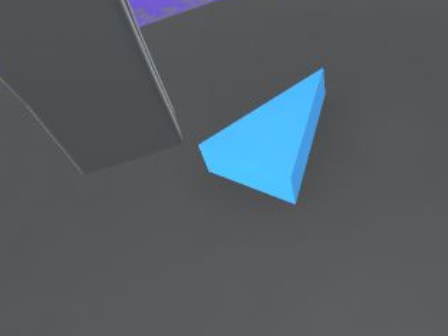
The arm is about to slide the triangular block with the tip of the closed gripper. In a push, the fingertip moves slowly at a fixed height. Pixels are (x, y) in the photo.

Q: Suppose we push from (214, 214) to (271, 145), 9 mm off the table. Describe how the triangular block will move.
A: It slides along with almost no turn.
